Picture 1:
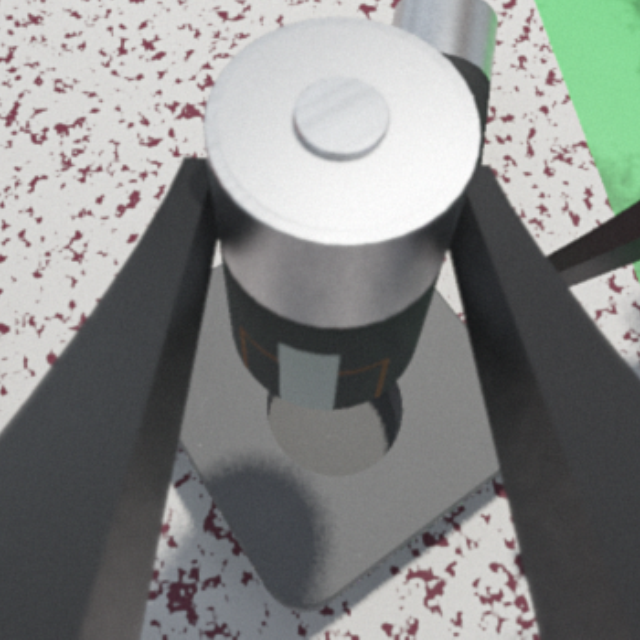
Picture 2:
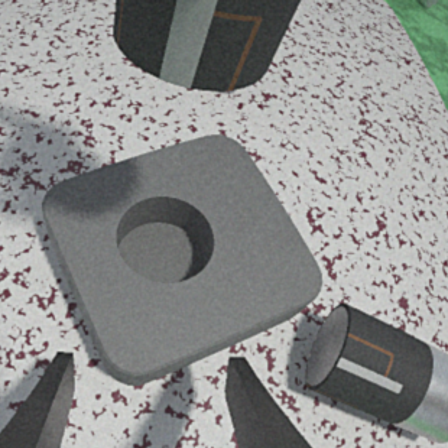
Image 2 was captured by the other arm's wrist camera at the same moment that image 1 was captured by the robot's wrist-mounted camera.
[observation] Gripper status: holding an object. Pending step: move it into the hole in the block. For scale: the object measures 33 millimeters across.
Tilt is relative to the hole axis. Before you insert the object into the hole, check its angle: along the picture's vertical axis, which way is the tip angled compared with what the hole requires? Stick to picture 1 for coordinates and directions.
Down

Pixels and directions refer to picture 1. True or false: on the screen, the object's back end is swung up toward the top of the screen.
True

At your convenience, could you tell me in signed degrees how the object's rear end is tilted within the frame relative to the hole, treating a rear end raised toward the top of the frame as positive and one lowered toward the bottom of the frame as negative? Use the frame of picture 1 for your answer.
+4°

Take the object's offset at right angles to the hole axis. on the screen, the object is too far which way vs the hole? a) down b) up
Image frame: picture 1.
a

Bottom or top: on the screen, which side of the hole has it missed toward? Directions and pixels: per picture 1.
bottom

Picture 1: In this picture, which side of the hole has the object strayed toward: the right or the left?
It has strayed toward the left.
